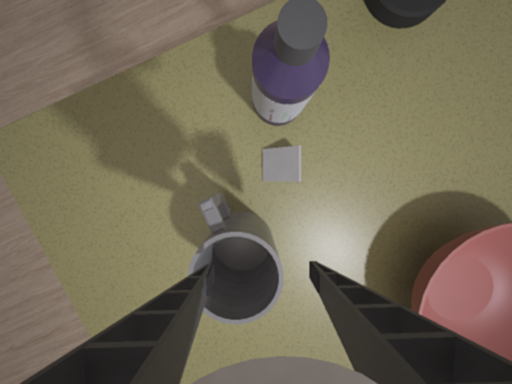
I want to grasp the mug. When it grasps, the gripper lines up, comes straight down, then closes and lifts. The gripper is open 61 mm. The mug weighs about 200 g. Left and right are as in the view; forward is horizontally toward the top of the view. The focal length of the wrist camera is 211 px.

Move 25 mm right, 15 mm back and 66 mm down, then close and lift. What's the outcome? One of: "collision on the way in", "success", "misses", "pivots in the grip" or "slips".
success

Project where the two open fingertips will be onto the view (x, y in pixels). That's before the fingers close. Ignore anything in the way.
(253, 255) and (316, 253)

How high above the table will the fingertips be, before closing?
46 mm
